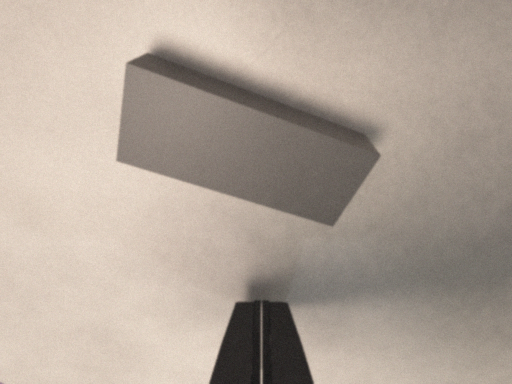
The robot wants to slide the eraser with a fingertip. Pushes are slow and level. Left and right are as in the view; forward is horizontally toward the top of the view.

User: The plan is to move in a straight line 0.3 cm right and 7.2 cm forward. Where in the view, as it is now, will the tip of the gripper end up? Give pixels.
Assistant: (280, 96)

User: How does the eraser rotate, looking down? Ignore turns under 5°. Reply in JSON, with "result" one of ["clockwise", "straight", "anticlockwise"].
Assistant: {"result": "anticlockwise"}
